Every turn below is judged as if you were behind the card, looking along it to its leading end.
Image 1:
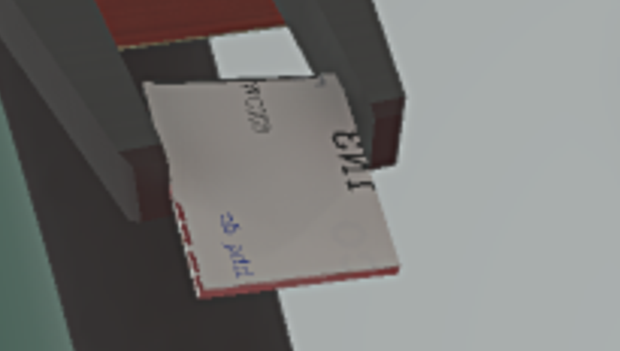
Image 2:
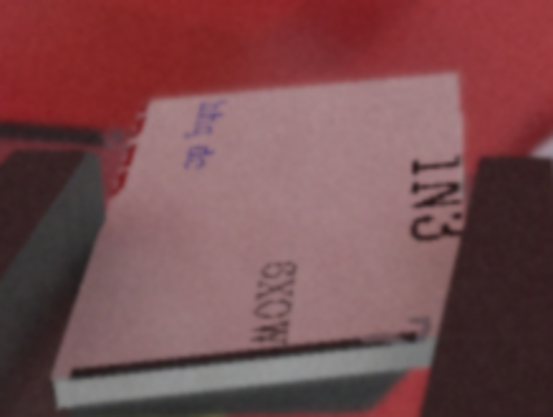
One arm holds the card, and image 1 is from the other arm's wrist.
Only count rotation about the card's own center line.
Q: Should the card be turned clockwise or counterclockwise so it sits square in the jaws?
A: clockwise
